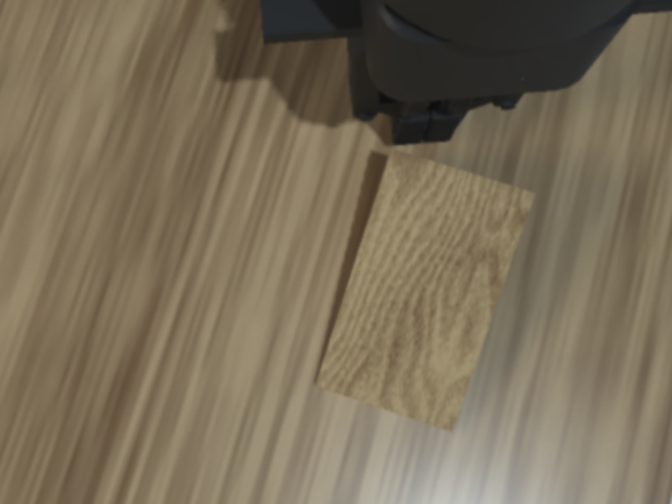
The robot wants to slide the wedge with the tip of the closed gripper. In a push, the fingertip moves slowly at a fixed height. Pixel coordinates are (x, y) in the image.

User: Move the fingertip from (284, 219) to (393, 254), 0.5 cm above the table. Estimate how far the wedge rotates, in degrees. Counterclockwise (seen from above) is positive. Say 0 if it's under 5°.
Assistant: 0
